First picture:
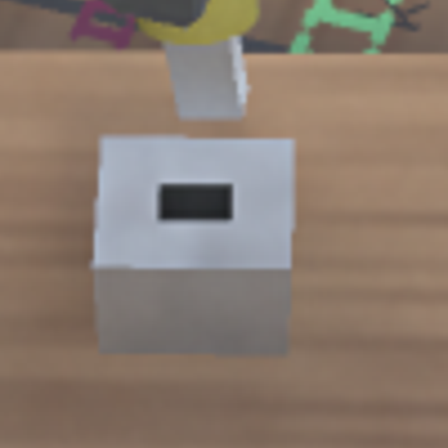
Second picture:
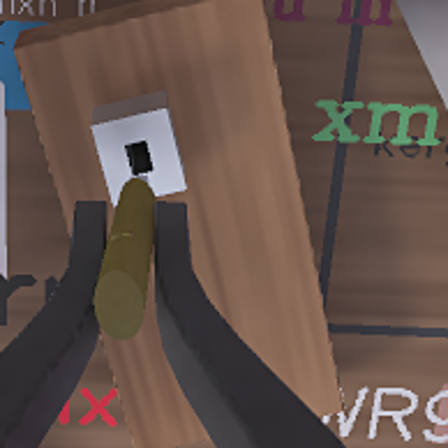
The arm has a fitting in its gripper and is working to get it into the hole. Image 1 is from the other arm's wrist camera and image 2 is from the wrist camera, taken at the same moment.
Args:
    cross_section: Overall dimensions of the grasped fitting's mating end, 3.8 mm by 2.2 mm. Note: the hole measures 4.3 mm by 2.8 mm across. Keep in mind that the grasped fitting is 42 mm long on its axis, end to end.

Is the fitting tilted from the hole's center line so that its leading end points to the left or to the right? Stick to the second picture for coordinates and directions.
right

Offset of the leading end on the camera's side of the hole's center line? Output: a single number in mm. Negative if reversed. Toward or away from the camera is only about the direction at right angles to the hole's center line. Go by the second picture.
-1

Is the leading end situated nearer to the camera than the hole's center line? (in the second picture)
no

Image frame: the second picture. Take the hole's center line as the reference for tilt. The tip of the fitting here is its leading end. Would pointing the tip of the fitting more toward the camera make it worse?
No

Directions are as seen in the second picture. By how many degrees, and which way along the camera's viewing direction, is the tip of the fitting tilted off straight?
6° away from the camera

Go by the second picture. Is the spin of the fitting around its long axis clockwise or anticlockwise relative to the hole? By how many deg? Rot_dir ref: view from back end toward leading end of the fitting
clockwise, 6 degrees
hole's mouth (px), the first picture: (194, 202)
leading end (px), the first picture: (213, 104)
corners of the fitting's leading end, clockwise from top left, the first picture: (184, 89), (248, 90), (243, 119), (179, 119)
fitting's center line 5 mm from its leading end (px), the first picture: (202, 44)
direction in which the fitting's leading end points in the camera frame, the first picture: [0.16, 0.49, 0.86]
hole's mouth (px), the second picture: (139, 158)
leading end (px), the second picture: (141, 189)
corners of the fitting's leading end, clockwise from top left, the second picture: (130, 176), (147, 174), (151, 202), (134, 204)
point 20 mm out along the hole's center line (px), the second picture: (139, 215)
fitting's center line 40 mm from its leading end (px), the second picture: (120, 300)
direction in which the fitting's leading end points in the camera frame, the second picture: [0.05, -0.33, 0.94]
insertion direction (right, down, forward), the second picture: [0.00, -0.43, 0.90]
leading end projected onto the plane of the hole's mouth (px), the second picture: (141, 166)
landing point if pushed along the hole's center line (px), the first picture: (214, 203)

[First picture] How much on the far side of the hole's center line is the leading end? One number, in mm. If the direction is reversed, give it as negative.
0

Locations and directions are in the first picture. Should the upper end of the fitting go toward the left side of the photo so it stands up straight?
No

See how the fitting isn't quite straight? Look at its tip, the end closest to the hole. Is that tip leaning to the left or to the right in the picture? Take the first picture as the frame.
Right
